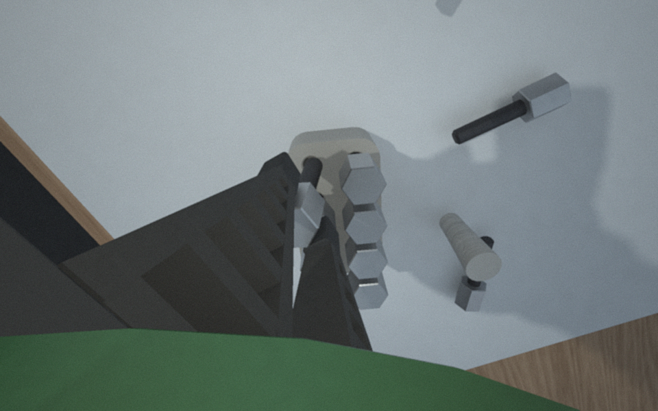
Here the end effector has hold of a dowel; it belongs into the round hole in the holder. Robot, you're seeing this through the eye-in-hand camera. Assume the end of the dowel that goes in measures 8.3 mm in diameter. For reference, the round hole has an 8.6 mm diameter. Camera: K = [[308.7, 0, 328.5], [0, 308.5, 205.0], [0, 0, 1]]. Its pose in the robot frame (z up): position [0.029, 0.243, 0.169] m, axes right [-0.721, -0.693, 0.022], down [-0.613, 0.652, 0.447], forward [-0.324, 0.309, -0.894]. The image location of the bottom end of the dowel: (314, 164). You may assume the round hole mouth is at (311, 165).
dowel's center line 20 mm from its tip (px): (307, 183)
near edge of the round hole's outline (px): (312, 156)
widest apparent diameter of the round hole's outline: 18 px
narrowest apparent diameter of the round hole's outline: 17 px
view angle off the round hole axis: 19.2°
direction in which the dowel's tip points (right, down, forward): [0.10, -0.50, 0.86]
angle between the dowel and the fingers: 8.1°
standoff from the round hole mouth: 4.0 mm
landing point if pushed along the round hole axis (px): (314, 161)
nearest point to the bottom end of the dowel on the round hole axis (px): (311, 168)
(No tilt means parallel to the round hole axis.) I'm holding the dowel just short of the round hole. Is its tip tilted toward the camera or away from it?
Toward the camera.
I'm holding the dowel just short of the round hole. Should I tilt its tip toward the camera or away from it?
Away from the camera.
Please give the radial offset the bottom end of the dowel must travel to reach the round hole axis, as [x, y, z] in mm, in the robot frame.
[-0.1, 2.3, 0.0]
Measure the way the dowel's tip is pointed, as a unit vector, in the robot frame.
[-0.04, -0.13, -0.99]
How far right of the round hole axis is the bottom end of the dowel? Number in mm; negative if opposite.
+1.4
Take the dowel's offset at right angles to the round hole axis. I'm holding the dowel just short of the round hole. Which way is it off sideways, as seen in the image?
Right.
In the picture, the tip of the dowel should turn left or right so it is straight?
left
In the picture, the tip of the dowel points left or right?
right
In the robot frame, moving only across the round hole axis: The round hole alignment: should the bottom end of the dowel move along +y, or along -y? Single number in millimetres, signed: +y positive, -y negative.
+2.3
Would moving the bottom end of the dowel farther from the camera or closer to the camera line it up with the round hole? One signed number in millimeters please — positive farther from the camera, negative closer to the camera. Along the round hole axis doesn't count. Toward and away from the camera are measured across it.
+1.8
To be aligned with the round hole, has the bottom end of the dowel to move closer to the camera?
no
